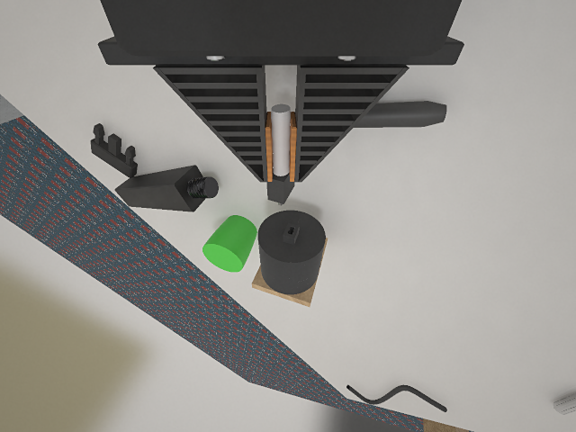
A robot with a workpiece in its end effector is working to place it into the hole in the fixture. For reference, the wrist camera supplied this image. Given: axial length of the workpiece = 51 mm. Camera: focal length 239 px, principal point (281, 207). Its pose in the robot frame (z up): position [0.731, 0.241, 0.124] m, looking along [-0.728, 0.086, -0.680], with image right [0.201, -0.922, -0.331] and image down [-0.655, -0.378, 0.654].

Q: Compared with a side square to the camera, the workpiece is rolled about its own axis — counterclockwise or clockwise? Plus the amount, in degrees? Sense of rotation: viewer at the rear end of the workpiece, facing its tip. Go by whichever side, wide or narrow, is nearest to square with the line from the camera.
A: Hard to tell from this view: somewhere between 37° clockwise and 1° clockwise. A closer look or another angle would help.
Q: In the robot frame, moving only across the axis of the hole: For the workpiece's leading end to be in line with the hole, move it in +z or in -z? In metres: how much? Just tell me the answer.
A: +z, 0.002 m
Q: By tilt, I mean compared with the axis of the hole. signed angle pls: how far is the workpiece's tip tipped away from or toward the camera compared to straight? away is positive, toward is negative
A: +2°
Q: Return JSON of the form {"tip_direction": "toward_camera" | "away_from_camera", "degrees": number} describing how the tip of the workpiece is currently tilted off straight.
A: {"tip_direction": "away_from_camera", "degrees": 2}
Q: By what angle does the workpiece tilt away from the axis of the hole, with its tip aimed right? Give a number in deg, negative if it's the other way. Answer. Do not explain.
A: 1
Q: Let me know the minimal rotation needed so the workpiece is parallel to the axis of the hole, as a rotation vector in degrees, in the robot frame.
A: [0, 2, 0]
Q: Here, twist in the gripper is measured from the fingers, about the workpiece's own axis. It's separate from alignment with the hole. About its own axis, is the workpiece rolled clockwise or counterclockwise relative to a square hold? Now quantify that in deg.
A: Unclear from this view: somewhere between 40° clockwise and 4° clockwise. A closer look or another angle would help.
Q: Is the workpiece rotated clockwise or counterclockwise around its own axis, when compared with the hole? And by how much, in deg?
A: Hard to tell from this view: probably between 17° clockwise and 18° counterclockwise. A closer look or another angle would help.
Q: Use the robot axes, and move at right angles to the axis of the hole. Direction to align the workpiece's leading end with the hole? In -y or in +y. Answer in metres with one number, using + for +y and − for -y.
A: -0.007
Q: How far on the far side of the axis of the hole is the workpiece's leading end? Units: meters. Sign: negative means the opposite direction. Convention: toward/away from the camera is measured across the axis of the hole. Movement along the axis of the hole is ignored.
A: 0.004
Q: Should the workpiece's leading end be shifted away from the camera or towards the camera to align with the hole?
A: towards
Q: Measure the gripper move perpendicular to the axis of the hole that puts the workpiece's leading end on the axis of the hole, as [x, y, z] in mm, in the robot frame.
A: [1.4, -6.7, 2.5]
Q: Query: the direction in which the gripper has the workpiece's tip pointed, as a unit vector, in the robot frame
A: [-0.98, -0.21, -0.03]
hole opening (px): (291, 230)
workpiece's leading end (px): (281, 202)
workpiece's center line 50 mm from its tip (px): (280, 110)
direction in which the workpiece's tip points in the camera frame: [0.01, 0.70, 0.72]
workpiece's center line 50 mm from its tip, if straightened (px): (282, 108)
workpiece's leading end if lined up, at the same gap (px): (292, 208)
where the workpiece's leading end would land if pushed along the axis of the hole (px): (281, 224)
